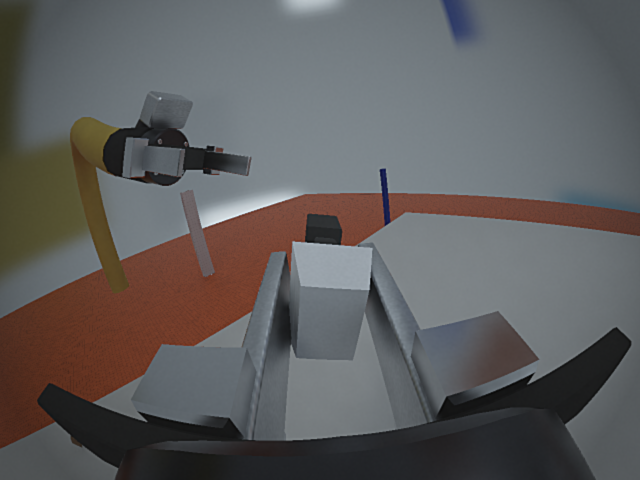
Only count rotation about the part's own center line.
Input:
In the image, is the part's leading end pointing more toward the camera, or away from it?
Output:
Away
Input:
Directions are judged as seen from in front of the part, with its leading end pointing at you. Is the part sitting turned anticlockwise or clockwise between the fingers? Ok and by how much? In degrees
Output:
Anticlockwise, 11°
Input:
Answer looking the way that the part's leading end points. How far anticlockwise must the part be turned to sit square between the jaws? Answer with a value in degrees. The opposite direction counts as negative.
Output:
11
